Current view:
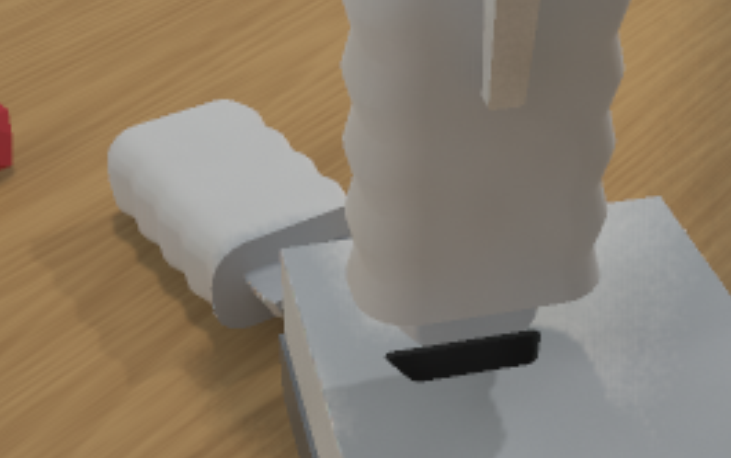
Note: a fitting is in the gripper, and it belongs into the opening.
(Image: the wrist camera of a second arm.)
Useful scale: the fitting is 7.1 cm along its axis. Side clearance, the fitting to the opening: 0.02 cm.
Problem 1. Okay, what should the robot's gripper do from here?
It's lined up and straight, so guide it straight in.
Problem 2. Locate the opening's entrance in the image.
(468, 356)
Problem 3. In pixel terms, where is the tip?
(470, 326)
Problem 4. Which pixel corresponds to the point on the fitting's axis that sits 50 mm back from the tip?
(482, 72)
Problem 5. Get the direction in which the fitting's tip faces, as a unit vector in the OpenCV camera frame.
[-0.01, 0.80, 0.60]
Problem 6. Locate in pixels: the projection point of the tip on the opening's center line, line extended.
(470, 326)
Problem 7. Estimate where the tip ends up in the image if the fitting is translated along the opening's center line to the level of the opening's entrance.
(468, 356)
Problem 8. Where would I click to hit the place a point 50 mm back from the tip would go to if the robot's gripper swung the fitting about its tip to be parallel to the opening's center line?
(482, 72)
